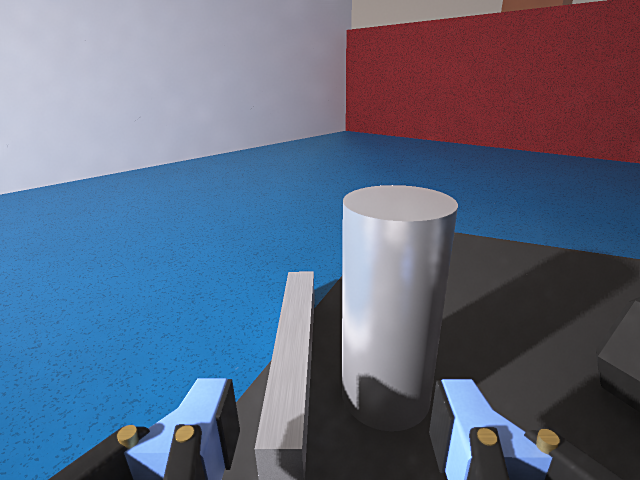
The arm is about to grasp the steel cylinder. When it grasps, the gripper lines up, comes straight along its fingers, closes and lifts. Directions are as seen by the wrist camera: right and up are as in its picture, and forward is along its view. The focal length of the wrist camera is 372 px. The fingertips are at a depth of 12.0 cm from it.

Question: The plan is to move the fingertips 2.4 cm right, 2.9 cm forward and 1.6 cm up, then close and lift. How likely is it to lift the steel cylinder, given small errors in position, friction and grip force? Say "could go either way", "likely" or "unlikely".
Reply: unlikely

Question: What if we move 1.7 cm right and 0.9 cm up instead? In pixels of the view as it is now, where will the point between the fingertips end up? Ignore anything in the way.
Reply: [387, 377]
